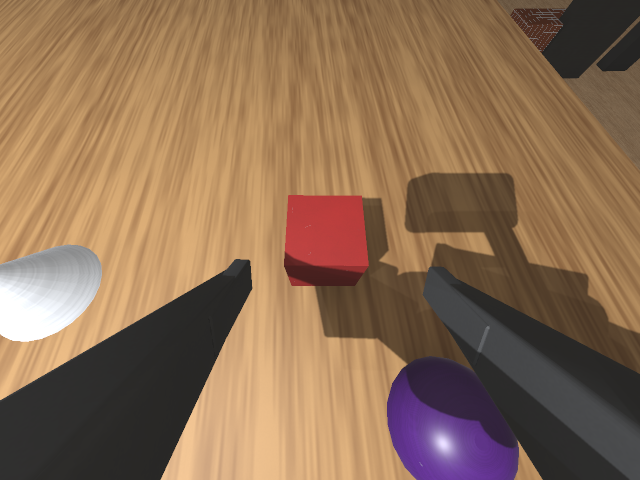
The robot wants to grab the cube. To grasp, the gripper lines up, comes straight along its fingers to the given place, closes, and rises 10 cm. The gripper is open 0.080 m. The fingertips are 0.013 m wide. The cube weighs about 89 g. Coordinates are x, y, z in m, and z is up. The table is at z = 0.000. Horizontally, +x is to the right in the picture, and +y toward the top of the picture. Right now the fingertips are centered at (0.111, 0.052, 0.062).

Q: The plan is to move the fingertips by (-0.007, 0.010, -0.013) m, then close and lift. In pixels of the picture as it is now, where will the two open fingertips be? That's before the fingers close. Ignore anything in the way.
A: (246, 263) and (397, 269)

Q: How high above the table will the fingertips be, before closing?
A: 0.049 m

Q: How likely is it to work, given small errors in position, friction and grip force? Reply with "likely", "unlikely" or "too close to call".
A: unlikely
